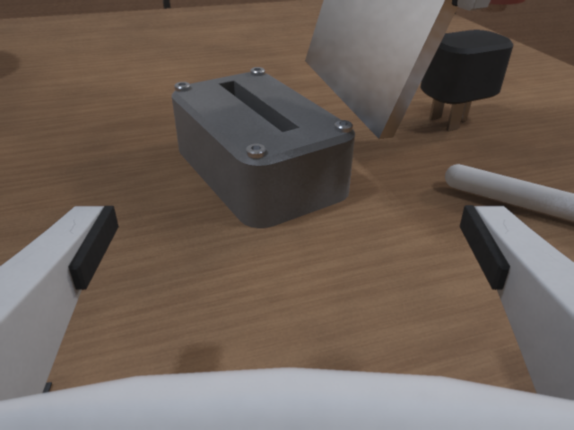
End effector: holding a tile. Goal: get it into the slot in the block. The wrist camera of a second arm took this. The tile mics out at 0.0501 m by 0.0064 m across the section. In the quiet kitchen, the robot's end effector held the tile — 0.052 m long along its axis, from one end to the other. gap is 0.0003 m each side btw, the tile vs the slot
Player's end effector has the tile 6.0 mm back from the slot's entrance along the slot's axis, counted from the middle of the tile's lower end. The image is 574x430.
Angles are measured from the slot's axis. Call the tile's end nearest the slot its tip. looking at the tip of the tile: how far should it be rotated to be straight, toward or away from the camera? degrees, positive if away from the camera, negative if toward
-6°
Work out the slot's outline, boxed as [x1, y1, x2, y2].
[218, 80, 300, 131]
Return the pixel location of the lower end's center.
(345, 97)
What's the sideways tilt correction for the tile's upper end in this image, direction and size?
Left, 15°
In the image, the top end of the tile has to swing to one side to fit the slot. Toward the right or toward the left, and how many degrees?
Toward the left, 15°
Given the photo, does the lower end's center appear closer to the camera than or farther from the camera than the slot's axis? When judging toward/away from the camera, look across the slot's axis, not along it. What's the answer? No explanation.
Closer
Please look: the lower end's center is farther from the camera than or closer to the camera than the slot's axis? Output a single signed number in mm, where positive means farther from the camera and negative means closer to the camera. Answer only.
-6.2
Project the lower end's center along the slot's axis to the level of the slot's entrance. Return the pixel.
(344, 112)
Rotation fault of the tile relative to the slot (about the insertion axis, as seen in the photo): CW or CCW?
CW
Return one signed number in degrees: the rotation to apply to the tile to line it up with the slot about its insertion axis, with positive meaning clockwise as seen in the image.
-2
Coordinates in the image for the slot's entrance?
(255, 103)
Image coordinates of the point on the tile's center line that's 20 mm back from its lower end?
(366, 44)
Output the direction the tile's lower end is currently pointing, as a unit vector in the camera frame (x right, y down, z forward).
[-0.26, 0.71, 0.66]
